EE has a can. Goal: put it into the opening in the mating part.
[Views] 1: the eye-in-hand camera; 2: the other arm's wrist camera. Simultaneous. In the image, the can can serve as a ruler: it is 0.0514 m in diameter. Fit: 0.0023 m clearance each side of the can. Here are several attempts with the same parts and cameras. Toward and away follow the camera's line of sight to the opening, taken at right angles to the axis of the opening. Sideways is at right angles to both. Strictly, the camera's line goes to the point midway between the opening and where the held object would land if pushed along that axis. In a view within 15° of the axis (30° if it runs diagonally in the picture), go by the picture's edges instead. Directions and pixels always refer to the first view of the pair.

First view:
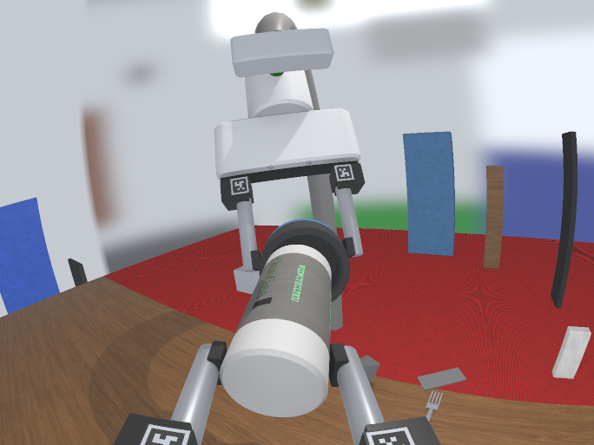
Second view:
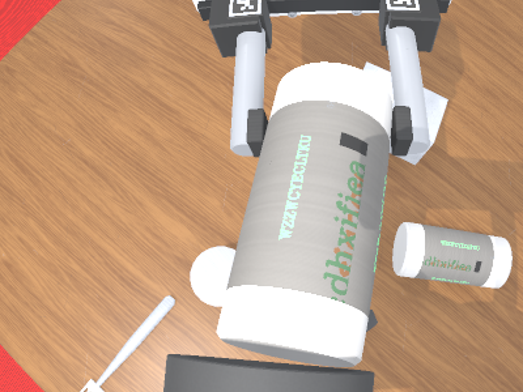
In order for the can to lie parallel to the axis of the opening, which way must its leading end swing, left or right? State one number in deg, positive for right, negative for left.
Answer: -7
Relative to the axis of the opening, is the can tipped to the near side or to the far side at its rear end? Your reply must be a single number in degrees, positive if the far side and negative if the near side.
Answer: +6
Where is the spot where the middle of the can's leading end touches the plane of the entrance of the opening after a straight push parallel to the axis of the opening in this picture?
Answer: [298, 271]
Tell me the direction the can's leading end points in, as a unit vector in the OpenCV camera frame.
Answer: [0.13, -0.41, 0.90]
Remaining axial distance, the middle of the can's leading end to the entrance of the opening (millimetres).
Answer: 4.2 mm

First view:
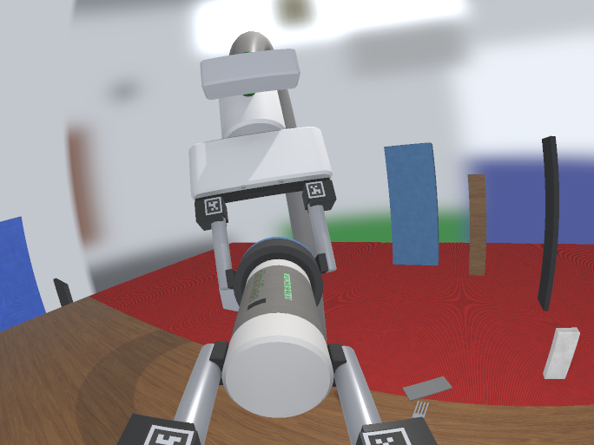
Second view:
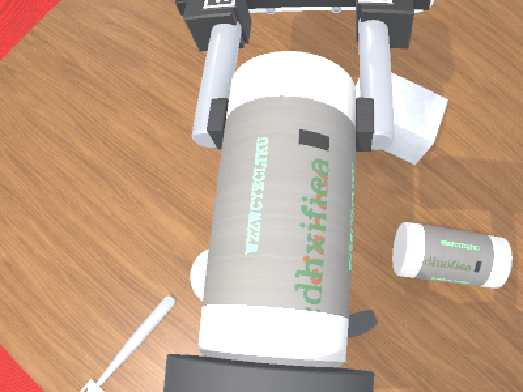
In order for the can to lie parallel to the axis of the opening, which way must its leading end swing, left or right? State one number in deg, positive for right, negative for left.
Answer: 0
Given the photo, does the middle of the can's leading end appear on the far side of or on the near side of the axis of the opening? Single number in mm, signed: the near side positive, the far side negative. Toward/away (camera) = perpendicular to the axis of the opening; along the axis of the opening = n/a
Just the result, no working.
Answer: 0.0
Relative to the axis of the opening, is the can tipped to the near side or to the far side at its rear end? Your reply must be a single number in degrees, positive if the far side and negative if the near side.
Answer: 0
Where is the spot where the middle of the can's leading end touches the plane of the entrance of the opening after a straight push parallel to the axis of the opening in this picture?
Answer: [278, 288]
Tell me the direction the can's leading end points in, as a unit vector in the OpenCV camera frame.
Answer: [-0.04, -0.26, 0.96]
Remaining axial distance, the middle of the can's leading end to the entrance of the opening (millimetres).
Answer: 1.0 mm

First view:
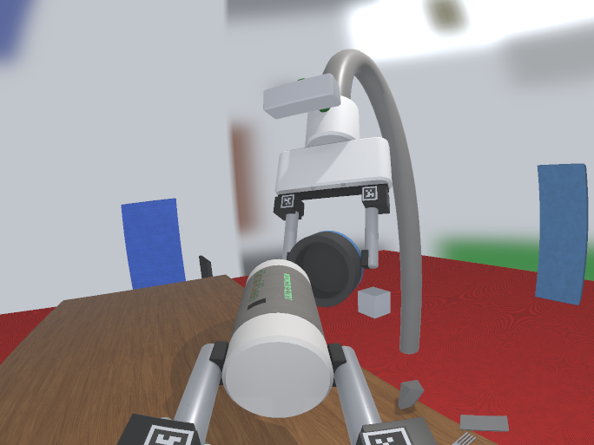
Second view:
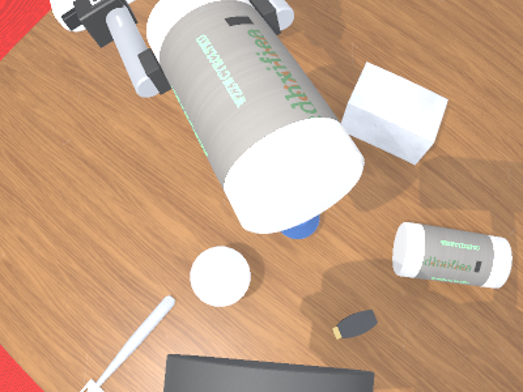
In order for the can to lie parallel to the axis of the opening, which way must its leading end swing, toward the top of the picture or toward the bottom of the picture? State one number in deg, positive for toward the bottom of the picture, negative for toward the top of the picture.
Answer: +20
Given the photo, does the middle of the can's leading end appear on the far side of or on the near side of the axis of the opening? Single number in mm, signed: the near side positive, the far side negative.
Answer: -5.1
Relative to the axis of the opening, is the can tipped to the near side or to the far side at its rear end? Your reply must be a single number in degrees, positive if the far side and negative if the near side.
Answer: -25
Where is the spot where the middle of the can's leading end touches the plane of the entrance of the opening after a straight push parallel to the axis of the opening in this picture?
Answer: [311, 268]
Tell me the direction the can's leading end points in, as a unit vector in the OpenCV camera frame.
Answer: [-0.04, -0.26, 0.96]
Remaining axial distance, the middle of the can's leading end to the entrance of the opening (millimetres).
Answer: 60.3 mm

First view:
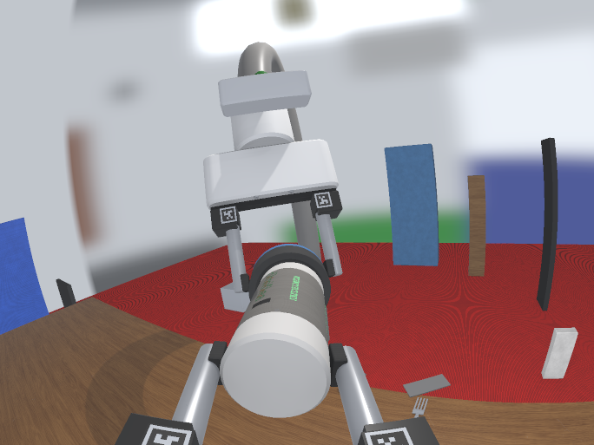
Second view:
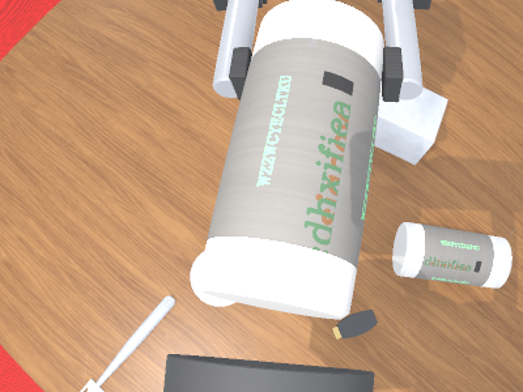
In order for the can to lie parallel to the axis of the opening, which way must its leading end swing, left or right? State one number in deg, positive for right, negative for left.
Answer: -6
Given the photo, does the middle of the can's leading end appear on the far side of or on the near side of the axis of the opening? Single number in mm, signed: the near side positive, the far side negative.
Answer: +8.1
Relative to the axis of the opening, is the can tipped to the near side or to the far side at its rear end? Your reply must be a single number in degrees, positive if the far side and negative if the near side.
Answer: -2
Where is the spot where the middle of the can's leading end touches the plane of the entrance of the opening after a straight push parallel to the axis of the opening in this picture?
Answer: [290, 283]
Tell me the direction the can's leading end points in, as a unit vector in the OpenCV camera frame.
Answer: [0.07, -0.23, 0.97]
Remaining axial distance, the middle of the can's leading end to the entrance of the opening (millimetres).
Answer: 19.7 mm
